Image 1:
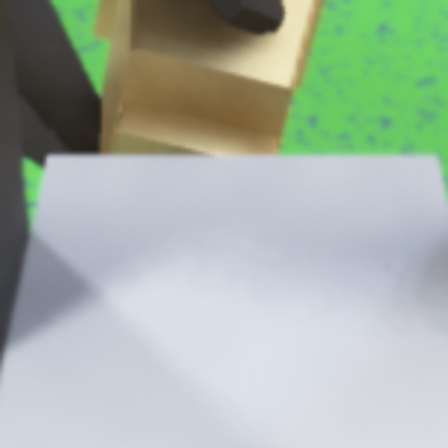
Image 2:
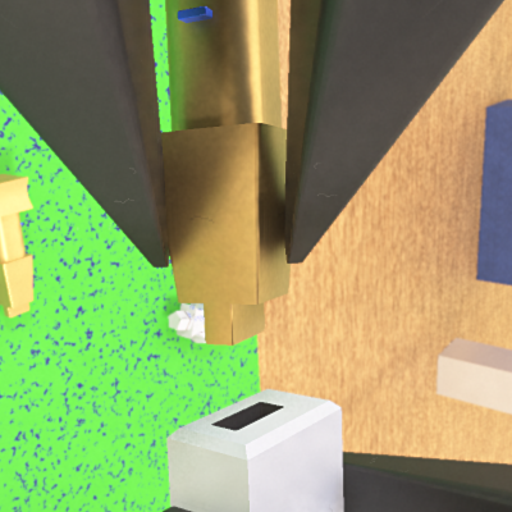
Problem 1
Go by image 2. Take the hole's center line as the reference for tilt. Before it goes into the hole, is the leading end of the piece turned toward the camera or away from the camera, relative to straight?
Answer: toward

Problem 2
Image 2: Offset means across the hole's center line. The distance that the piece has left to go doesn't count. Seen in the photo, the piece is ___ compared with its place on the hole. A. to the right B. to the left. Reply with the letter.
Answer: B

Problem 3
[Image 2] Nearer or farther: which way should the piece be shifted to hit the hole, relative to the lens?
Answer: Farther

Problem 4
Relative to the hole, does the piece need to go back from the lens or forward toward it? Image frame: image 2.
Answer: Back from the lens, 2 mm.

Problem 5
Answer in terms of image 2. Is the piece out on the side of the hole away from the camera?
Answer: No
